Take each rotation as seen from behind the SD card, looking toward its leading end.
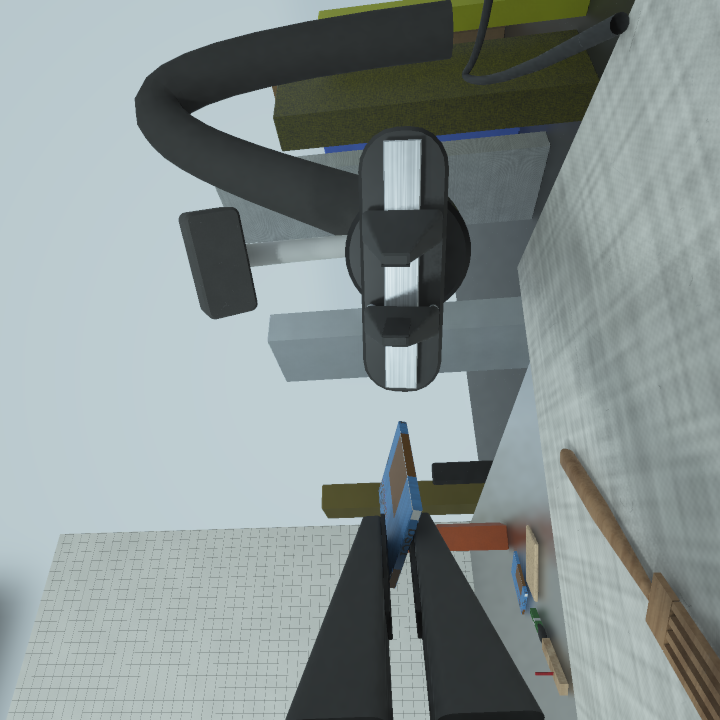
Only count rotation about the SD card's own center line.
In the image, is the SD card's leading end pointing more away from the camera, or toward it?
away
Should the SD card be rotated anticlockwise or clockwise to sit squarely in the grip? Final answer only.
anticlockwise
